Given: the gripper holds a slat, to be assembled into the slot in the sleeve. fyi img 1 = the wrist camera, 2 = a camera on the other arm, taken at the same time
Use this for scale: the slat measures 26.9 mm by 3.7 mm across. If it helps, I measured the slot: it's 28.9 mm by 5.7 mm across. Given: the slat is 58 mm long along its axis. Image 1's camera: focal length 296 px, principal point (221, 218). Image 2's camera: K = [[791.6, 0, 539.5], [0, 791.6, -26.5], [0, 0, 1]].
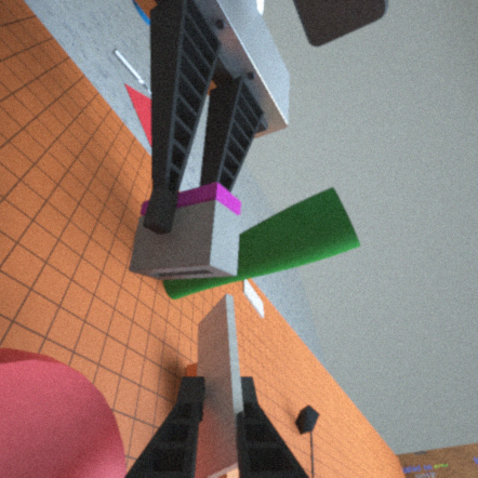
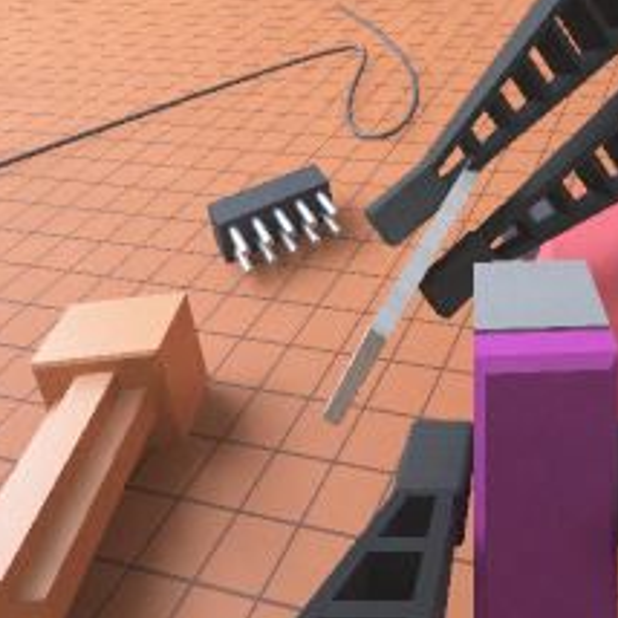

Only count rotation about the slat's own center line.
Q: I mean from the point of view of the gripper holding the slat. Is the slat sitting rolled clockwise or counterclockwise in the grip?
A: Clockwise
